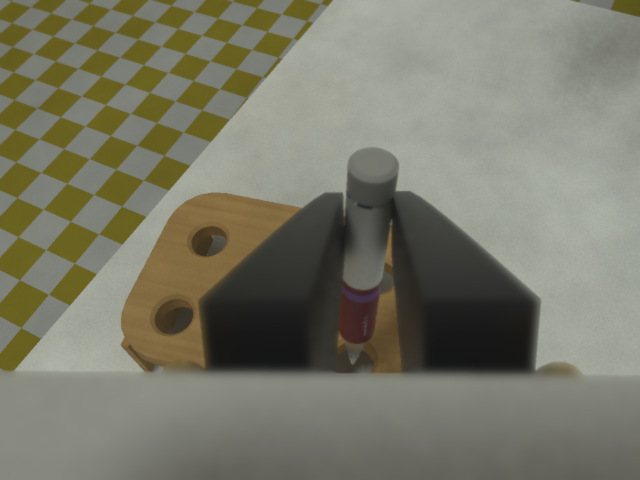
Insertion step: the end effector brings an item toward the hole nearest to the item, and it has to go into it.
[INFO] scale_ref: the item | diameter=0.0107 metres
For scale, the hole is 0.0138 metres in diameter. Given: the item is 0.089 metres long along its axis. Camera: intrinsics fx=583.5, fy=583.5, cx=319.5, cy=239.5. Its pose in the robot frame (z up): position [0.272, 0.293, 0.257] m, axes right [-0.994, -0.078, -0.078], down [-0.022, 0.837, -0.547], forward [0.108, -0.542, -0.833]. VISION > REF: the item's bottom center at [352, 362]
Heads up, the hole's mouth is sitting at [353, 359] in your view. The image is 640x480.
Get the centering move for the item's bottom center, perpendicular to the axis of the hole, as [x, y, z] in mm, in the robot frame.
[0.0, -1.3, 0.0]
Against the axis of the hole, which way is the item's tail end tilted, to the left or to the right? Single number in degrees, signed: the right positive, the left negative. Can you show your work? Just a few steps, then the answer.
Bottom at [352, 362]
50 mm back along its center line: [362, 272]
If it were straight, that would be at [346, 289]
The difference has a component of 17.2 px to the right
At about 3.92 px/mm, that's 17.2 / 3.92 = 4.4 mm
Its tail end leans asin(4.4 / 50) = 5° that way, so its bottom points to the left
So: 5
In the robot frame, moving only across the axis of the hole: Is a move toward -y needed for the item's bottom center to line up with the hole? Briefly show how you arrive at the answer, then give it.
Move to the right ≈ 0.2 mm, along [-0.99, -0.13, 0.00]
Move away from the viewer ≈ 1.2 mm, along [0.13, -0.99, 0.00]
y: 0.2 × -0.13 + 1.2 × -0.99 = -1.2 mm
So: yes
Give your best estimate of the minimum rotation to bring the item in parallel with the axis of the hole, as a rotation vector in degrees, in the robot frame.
[-6, 4, 0]
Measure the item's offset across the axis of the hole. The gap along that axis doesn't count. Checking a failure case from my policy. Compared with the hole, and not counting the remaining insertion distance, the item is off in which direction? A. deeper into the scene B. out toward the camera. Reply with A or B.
B
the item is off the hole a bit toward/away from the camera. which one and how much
toward, 1.2 mm
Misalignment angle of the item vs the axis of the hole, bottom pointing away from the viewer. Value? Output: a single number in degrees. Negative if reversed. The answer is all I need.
-6
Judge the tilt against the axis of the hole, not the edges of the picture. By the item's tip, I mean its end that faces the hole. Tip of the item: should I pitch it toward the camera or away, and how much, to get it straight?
Away, 6°
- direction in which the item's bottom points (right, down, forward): [-0.01, 0.63, 0.78]
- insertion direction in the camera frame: [0.08, 0.55, 0.83]
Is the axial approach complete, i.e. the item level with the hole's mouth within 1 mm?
yes
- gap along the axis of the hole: 0.2 mm
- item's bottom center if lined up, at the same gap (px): [353, 359]
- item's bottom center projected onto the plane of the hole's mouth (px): [352, 363]
